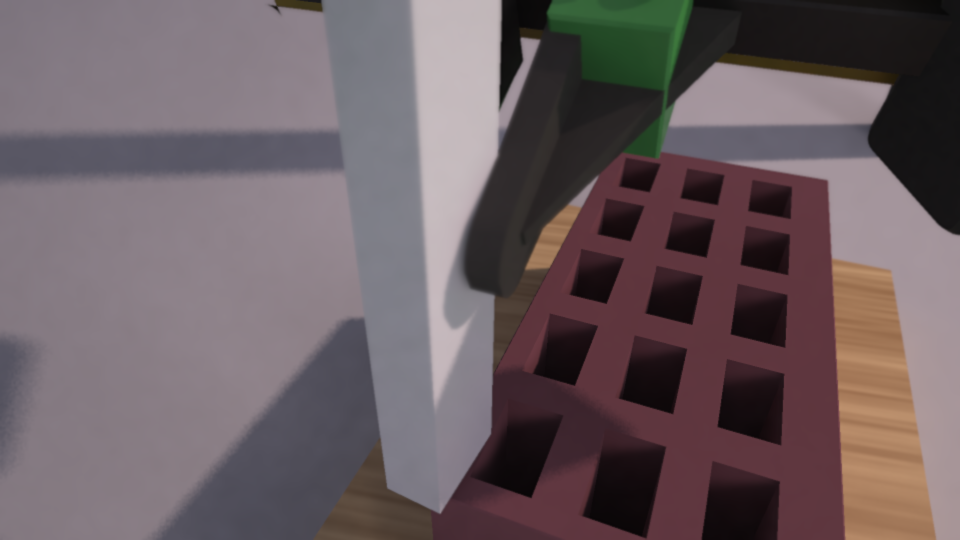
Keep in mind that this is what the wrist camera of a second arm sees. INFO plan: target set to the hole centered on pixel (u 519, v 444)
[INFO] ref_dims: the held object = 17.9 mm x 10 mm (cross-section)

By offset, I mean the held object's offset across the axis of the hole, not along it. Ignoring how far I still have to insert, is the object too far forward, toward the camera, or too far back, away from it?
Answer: It's too far forward.
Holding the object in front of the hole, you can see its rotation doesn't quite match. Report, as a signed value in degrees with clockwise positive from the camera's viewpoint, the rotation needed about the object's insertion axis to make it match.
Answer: -5.4 degrees
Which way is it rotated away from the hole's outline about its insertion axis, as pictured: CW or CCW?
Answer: CW
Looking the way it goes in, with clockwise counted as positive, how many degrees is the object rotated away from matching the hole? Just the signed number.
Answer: +5.4
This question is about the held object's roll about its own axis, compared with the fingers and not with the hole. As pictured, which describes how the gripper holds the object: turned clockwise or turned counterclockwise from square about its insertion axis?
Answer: It's held turned clockwise from square.
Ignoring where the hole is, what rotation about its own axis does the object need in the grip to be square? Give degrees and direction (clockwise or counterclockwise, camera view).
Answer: 5.4° counterclockwise
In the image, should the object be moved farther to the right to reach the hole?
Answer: Yes
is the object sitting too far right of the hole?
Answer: no
